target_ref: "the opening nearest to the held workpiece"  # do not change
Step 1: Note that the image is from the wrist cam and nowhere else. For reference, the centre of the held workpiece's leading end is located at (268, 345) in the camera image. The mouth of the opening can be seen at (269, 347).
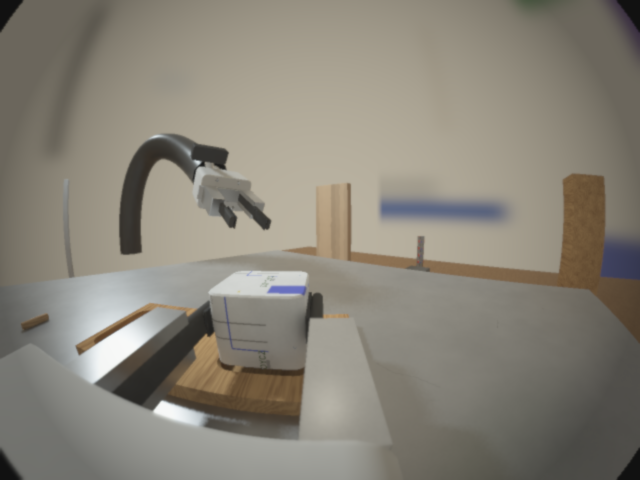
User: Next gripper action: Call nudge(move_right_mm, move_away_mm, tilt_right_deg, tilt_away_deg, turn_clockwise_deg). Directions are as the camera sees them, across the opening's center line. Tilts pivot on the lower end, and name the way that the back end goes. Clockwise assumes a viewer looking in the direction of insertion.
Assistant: nudge(0.3, -0.3, 0, 0, 0)
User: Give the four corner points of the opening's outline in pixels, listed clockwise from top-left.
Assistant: (242, 327), (312, 330), (309, 374), (215, 366)
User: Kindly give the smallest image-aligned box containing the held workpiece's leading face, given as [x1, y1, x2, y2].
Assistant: [218, 326, 309, 370]
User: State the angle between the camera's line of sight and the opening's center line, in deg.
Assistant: 58
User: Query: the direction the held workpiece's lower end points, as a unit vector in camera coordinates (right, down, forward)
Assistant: [0.01, 0.99, 0.11]
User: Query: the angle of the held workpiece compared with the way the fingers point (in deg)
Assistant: 90
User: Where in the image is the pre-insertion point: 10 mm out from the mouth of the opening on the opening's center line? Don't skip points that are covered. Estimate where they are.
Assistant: (267, 333)
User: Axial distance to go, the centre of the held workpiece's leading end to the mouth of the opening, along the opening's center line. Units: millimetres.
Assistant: 1.3 mm
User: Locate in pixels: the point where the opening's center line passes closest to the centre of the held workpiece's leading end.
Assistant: (269, 345)
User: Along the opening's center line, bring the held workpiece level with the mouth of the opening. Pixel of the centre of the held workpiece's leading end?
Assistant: (268, 347)
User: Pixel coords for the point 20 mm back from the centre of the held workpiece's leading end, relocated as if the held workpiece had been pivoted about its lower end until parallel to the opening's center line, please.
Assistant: (265, 314)
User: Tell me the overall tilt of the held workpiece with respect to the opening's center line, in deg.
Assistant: 0
